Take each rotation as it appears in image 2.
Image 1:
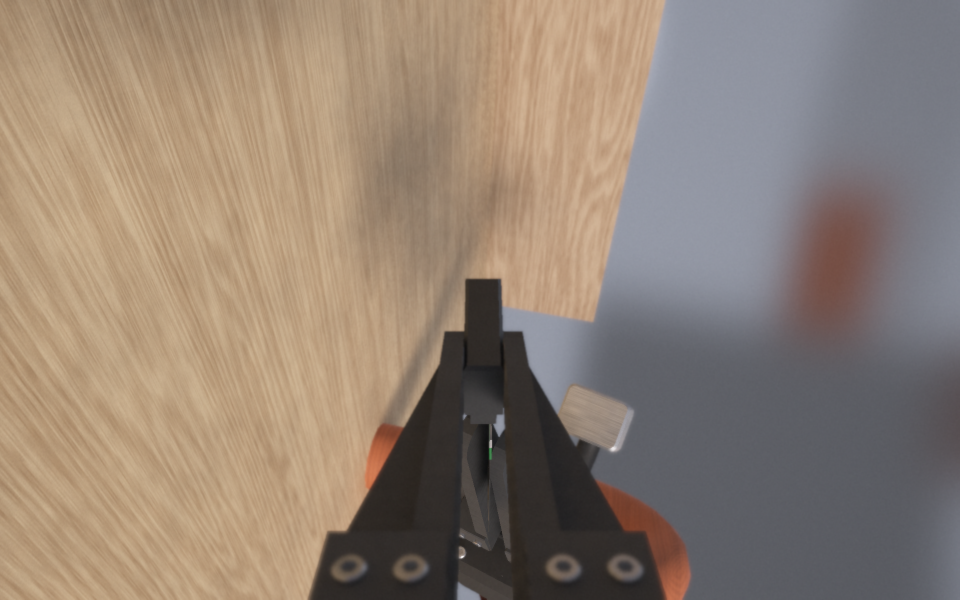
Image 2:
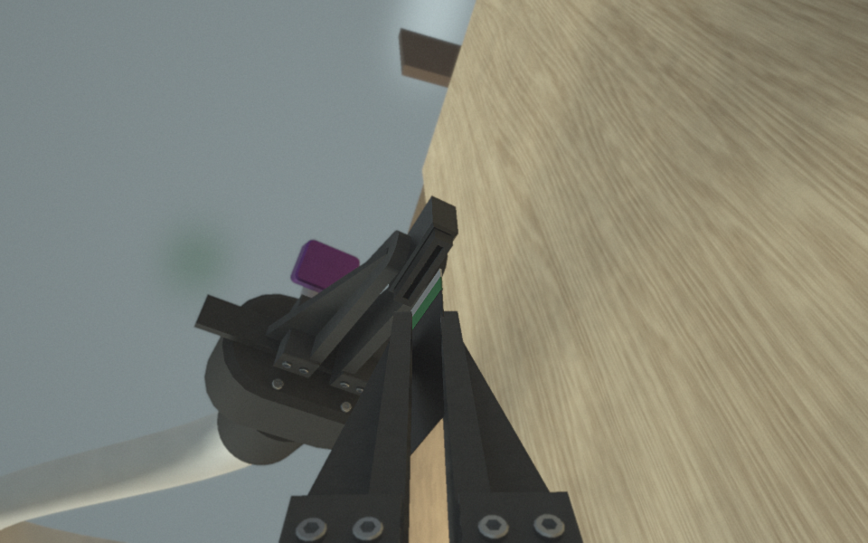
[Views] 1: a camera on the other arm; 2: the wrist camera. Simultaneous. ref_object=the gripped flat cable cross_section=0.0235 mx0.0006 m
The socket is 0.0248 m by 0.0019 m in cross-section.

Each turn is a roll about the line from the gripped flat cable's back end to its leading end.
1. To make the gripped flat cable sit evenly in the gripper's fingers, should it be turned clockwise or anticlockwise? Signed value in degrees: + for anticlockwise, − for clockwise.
29

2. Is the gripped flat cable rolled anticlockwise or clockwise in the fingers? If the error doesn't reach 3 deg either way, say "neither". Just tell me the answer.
clockwise
